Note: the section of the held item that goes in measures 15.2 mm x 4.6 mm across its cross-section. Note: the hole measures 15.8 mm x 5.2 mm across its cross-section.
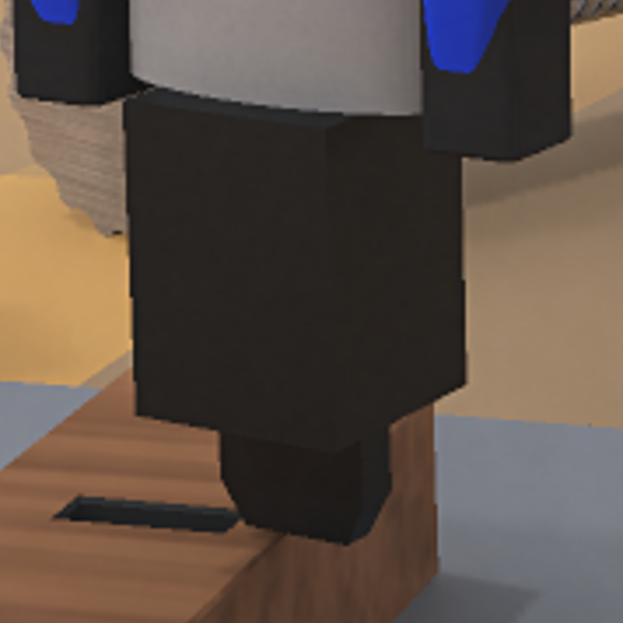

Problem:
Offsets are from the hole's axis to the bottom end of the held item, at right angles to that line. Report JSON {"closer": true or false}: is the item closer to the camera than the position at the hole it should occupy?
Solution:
{"closer": true}

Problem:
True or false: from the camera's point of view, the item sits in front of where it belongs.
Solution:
True

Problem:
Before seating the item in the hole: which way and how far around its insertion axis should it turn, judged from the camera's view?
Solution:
counterclockwise 14°

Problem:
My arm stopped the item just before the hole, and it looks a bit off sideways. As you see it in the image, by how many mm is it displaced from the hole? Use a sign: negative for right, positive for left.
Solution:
-13.8 mm
